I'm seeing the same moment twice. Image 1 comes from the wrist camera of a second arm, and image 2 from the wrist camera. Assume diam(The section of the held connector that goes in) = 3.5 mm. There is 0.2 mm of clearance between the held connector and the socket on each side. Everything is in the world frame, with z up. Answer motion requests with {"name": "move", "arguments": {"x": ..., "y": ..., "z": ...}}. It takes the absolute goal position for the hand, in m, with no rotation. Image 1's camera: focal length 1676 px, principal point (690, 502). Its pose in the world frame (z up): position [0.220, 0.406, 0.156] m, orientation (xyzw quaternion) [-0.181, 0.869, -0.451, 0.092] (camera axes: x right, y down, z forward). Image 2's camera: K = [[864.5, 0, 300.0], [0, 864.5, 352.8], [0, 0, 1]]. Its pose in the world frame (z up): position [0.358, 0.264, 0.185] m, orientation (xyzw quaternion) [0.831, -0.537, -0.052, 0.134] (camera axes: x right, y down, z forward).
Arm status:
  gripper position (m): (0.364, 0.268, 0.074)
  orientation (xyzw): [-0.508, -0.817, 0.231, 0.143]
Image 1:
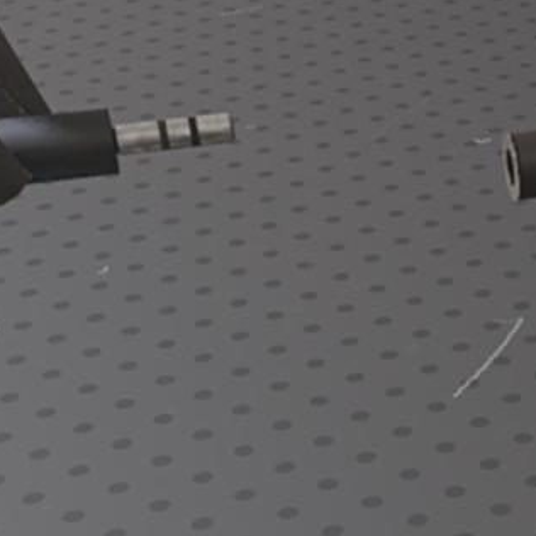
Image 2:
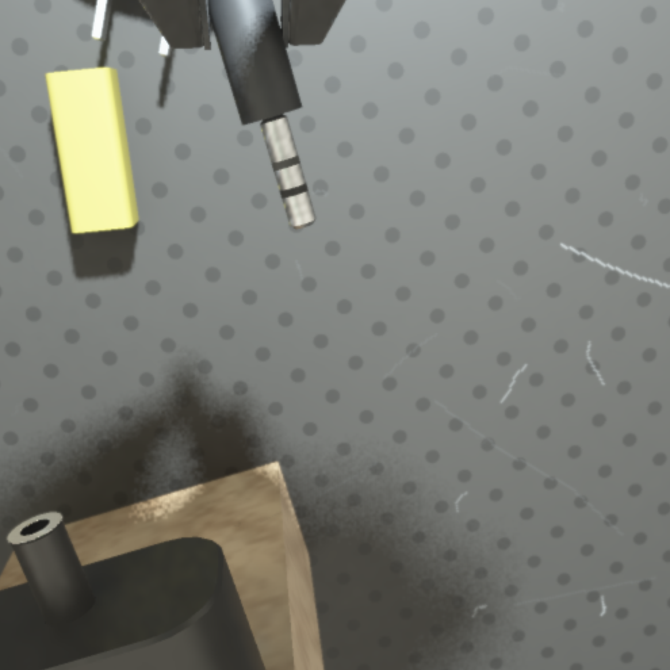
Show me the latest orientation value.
[-0.508, -0.817, 0.231, 0.143]

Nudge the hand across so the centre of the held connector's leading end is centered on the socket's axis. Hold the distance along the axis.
{"name": "move", "arguments": {"x": 0.335, "y": 0.301, "z": 0.084}}
